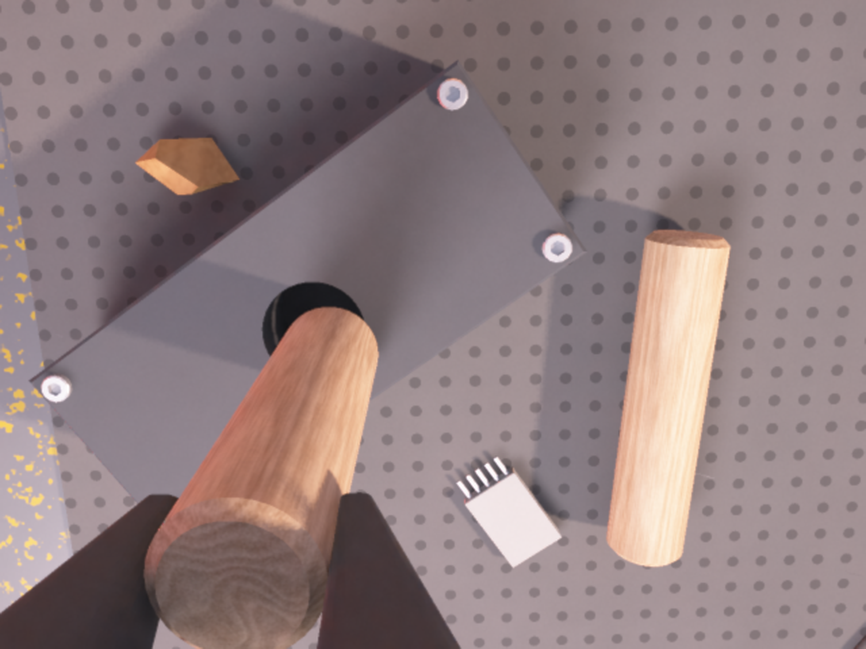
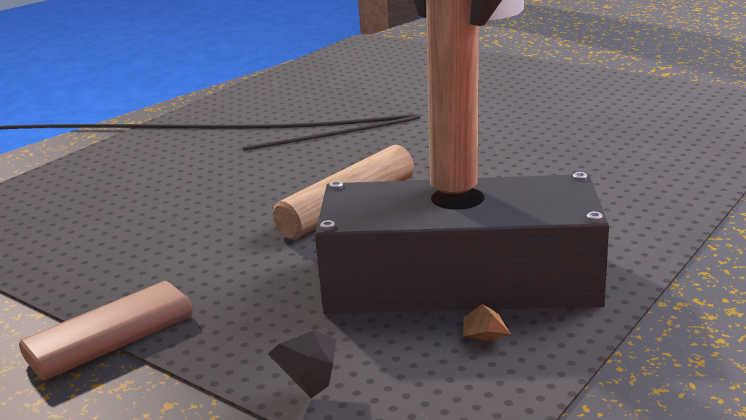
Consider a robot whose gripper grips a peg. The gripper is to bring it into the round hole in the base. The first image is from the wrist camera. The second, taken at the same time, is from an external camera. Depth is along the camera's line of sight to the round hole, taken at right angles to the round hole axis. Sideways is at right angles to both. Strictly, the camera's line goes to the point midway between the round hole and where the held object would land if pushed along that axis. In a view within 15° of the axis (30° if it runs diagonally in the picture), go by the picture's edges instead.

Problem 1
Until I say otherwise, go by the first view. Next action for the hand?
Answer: Shift the peg 5.7 mm left and 1.2 mm to the near side. Then slide it straight in.
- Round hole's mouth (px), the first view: [314, 332]
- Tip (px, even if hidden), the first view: [331, 350]
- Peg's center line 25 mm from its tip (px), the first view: [316, 386]
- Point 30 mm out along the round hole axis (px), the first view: [294, 369]
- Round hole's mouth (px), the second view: [457, 197]
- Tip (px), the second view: [453, 185]
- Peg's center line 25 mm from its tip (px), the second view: [453, 137]
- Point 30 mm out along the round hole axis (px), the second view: [456, 139]
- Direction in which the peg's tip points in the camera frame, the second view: [0.05, 0.90, 0.44]
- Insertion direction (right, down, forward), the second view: [0.06, 0.89, 0.45]
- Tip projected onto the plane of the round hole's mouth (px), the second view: [453, 192]
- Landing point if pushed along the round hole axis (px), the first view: [333, 346]

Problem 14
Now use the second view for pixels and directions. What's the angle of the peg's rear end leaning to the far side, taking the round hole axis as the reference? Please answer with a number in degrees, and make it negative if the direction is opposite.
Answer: 0.4

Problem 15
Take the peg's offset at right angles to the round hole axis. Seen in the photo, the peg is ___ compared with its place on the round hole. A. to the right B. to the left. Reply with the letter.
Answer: B
